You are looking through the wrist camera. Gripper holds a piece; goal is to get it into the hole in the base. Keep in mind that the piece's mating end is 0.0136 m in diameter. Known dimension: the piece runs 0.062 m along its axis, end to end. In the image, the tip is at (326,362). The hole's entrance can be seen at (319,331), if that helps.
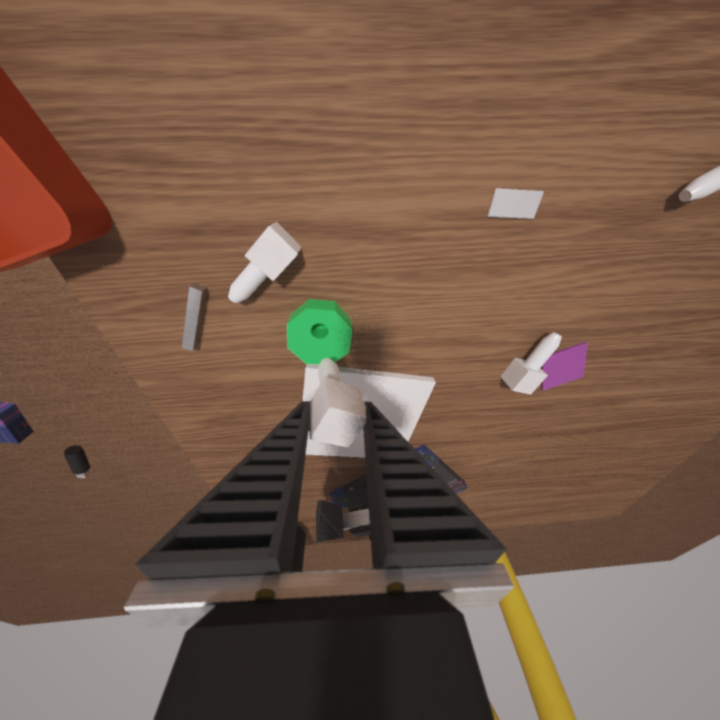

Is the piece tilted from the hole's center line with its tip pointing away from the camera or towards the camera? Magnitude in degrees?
4° away
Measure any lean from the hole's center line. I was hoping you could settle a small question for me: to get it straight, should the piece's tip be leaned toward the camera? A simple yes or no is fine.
Yes
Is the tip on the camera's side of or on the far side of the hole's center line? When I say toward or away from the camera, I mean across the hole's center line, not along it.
Far side
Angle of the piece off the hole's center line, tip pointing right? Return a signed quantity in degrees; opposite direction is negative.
-8
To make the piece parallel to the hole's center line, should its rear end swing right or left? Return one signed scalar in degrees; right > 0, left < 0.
-8
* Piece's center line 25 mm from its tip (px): (330,384)
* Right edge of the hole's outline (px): (328,332)
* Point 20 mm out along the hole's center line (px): (317,344)
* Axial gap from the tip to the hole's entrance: 32.8 mm
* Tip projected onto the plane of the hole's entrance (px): (328,339)
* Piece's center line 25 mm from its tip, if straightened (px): (324,386)
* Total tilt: 9°
